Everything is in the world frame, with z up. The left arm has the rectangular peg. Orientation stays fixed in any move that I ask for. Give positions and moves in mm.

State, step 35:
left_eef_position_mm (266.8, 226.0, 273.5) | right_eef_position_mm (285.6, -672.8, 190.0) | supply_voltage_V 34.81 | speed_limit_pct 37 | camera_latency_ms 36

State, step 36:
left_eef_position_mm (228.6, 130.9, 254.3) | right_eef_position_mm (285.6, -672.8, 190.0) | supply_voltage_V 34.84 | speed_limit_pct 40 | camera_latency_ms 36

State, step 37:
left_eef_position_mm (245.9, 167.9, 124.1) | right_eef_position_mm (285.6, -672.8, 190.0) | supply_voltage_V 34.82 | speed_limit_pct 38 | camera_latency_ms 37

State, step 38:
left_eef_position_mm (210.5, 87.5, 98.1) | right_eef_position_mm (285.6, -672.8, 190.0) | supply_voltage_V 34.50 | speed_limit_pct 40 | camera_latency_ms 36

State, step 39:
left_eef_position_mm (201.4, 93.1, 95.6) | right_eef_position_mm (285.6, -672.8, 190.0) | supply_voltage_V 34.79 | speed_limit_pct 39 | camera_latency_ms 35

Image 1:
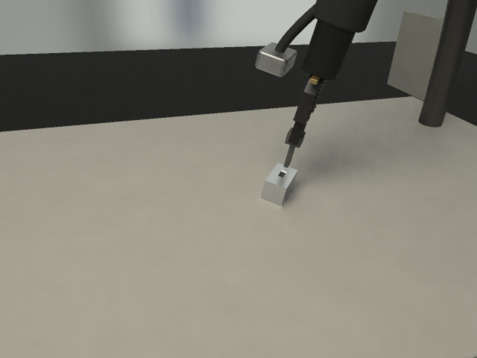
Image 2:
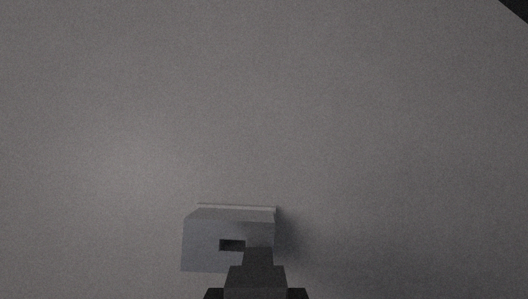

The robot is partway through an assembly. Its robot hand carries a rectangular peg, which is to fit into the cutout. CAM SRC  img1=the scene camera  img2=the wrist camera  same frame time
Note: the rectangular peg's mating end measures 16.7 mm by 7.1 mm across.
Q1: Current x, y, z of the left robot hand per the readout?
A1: (201.4, 93.1, 95.6)
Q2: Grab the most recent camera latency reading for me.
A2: 35 ms
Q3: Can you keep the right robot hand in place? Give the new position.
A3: (285.6, -672.8, 190.0)
